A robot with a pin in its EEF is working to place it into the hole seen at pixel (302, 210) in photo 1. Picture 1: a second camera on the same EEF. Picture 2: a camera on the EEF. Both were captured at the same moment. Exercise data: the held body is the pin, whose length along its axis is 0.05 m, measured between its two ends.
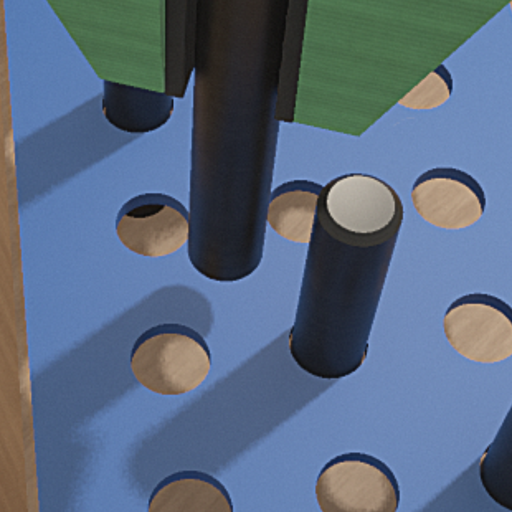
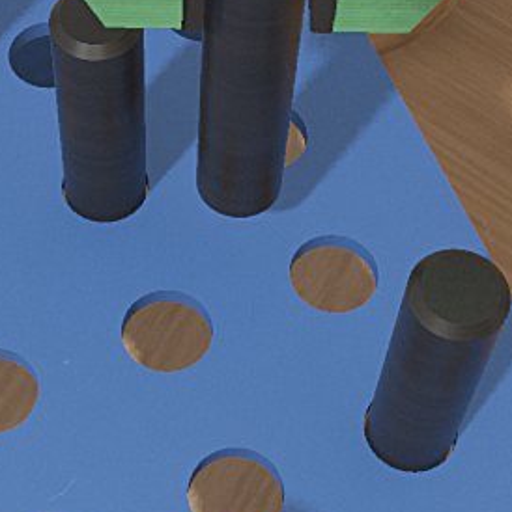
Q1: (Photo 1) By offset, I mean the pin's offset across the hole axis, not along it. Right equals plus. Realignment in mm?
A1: 8 mm

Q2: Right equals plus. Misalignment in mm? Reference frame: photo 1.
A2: -8 mm

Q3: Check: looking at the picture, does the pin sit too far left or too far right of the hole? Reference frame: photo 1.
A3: Too far left

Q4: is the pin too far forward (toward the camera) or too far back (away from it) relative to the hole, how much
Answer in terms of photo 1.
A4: too far forward, 12 mm

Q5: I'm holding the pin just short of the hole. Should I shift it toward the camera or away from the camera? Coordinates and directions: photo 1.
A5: I should shift it away from the camera.
